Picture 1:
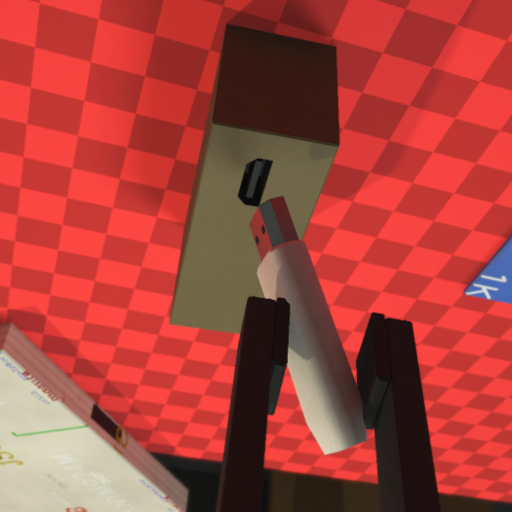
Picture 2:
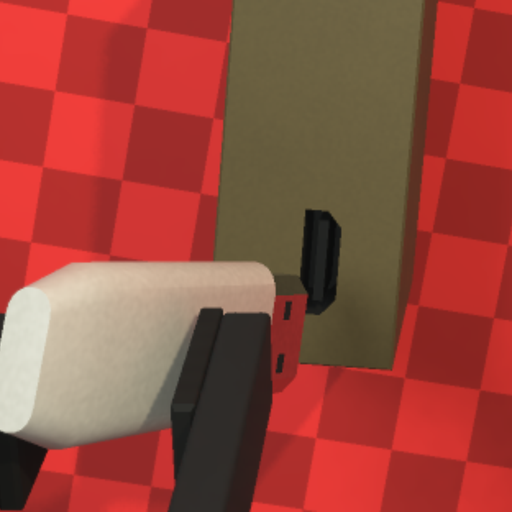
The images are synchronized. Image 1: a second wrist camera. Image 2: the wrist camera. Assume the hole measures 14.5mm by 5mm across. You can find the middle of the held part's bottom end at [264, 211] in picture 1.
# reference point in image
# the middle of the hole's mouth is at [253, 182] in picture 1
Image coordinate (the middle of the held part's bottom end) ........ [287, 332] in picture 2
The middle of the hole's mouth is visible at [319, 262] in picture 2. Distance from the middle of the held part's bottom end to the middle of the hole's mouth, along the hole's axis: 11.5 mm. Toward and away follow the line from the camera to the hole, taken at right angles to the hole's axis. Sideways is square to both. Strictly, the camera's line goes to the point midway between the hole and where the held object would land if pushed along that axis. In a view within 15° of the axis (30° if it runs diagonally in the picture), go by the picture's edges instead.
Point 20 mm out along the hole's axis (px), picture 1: [247, 261]
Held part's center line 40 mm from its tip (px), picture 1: [336, 421]
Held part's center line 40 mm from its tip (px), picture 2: [54, 355]
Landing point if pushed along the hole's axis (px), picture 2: [303, 296]
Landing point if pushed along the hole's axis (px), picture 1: [267, 168]
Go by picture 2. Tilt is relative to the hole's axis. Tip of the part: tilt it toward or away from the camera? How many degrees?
Toward, 9.7°
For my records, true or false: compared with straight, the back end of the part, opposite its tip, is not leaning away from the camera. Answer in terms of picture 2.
True
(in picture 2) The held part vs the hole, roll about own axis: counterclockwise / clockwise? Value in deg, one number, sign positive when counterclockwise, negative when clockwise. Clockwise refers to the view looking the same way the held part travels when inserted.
3.3
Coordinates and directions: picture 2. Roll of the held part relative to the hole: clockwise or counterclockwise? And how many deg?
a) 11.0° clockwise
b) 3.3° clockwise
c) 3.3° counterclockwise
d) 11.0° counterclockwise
c
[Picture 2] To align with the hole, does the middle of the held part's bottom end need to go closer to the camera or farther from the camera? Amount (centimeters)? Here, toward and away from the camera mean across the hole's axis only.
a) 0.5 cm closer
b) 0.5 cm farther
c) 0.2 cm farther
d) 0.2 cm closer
a
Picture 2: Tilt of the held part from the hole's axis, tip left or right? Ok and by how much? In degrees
Right, 29.4°
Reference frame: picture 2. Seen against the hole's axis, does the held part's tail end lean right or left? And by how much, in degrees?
Left, 29.4°
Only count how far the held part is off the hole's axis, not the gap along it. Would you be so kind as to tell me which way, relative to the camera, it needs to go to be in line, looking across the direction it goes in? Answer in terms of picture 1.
Away from the camera
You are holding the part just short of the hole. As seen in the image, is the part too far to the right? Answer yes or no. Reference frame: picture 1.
Yes
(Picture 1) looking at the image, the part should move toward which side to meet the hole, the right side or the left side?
the left side
